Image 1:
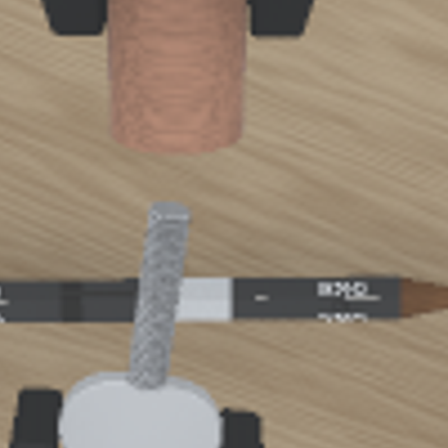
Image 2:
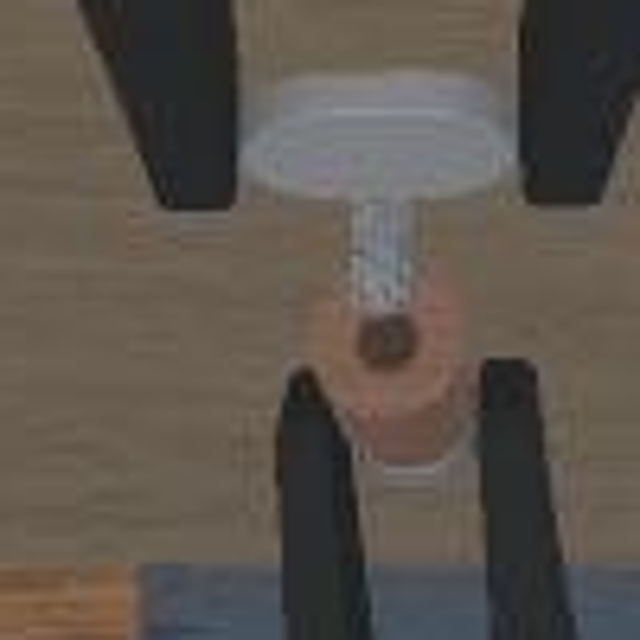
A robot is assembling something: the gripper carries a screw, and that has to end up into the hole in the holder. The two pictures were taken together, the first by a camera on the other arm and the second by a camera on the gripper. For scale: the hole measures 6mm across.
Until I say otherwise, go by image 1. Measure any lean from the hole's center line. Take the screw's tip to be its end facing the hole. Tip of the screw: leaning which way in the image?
Right
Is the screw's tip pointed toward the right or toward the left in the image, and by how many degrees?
Toward the right, 7°
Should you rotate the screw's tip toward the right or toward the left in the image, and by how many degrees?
Toward the left, 7°
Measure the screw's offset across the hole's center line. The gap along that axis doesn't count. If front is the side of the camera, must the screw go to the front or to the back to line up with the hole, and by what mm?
To the front, 1 mm.
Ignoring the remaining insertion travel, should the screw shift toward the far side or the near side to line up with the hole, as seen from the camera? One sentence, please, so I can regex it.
It should shift toward the near side.
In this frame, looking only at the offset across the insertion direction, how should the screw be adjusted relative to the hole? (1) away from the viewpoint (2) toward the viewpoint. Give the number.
2
